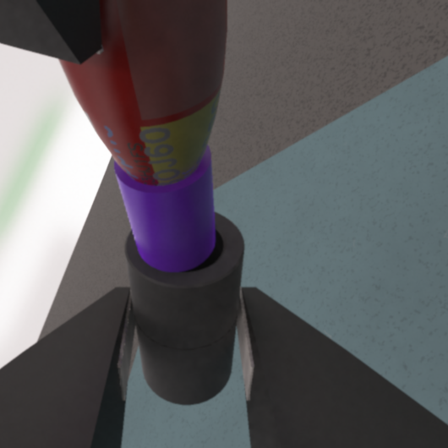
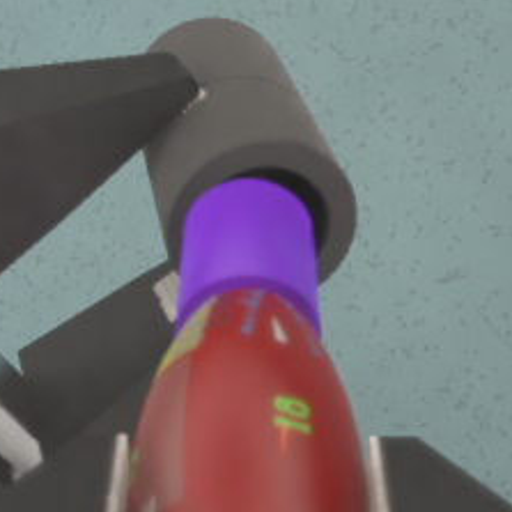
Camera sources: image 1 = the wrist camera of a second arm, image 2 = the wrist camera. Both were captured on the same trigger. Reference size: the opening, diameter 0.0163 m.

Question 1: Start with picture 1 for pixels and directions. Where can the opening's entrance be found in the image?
(184, 241)
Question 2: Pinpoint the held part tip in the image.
(176, 241)
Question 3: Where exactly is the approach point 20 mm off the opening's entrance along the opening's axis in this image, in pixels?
(182, 157)
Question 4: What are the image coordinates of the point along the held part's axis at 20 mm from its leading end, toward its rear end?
(163, 166)
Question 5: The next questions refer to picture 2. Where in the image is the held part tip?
(248, 232)
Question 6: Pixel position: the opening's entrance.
(262, 228)
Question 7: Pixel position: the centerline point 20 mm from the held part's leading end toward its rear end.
(247, 326)
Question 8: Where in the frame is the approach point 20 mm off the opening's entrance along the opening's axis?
(296, 316)
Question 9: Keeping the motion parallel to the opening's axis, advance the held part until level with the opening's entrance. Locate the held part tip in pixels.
(245, 226)
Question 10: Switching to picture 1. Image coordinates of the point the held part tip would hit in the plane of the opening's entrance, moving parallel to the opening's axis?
(176, 246)
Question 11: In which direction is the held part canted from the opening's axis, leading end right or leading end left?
Right
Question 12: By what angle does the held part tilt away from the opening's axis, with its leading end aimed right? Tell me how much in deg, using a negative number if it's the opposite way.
5
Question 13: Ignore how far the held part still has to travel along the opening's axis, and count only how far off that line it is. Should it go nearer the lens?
No
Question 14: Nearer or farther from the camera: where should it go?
farther
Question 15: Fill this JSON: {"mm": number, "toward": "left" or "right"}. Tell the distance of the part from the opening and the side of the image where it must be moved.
{"mm": 1.6, "toward": "right"}
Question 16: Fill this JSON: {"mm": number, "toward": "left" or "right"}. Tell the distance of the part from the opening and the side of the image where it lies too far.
{"mm": 1.6, "toward": "left"}
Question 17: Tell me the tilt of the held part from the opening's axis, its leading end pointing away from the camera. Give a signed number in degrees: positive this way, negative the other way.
9
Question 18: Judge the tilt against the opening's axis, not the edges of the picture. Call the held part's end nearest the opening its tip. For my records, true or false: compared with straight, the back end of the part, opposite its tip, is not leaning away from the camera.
True
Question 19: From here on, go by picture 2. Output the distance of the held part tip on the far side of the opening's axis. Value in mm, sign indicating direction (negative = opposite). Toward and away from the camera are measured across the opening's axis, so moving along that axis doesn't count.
-1.2
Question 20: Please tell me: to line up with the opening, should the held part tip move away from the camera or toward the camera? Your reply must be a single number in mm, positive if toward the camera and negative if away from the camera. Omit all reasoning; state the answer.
-1.2
